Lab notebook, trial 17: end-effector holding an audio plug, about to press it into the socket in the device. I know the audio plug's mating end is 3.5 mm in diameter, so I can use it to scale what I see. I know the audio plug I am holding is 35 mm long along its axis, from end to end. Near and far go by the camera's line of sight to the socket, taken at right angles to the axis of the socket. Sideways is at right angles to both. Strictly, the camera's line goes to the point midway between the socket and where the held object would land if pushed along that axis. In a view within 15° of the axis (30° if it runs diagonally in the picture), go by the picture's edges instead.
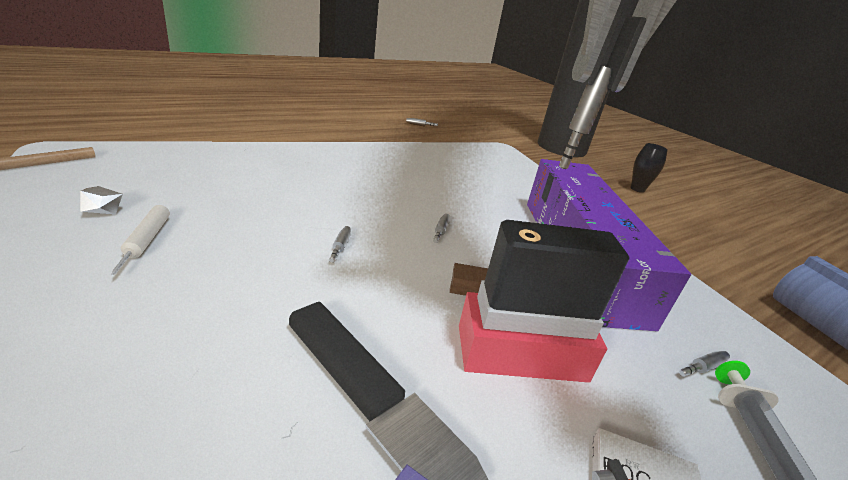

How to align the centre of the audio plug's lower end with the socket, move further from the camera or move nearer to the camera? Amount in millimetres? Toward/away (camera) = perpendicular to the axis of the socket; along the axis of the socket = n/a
Nearer, 5 mm
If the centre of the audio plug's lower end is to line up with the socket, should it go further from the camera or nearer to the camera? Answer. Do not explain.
Nearer
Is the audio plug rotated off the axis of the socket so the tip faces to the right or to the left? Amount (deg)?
Left, 4.4 degrees
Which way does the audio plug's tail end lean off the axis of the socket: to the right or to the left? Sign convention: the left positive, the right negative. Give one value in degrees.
-4.4
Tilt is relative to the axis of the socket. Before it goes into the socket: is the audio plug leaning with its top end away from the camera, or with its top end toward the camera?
away
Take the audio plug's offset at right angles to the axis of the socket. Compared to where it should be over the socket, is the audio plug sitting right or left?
right
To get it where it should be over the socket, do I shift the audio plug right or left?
left
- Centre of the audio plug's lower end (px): (562, 167)
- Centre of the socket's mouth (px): (529, 235)
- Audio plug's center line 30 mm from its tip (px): (598, 84)
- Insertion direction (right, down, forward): [-0.14, 0.84, 0.52]
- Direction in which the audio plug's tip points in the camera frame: [-0.25, 0.86, 0.45]
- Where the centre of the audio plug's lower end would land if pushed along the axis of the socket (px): (540, 233)
